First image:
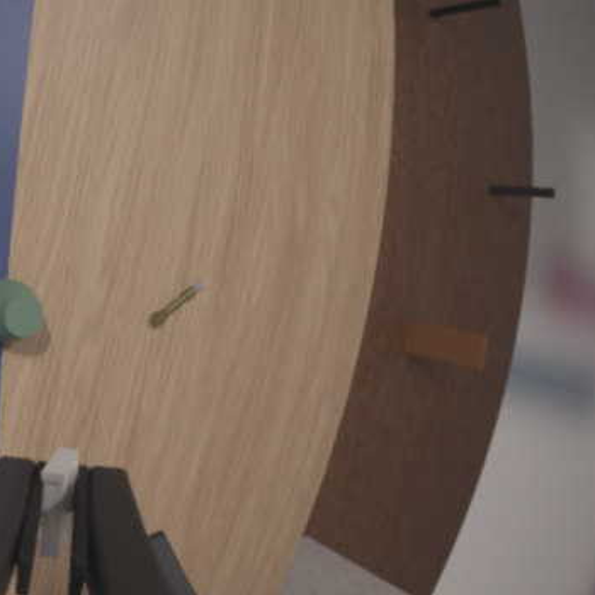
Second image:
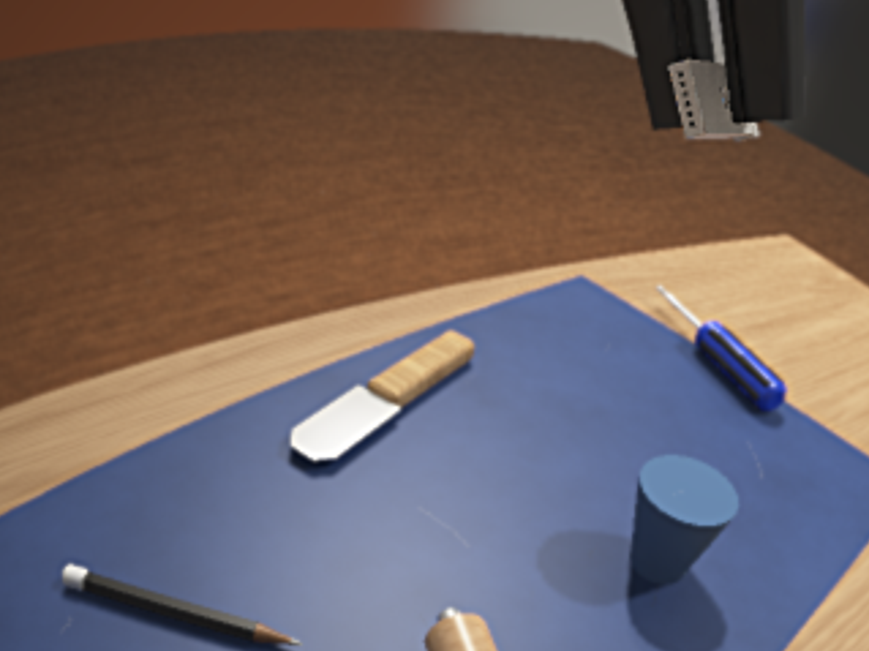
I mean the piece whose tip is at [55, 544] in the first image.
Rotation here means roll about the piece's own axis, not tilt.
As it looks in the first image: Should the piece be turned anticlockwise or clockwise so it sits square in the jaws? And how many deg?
10° anticlockwise
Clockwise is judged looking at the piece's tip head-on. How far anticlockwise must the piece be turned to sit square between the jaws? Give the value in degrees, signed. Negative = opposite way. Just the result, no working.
-10
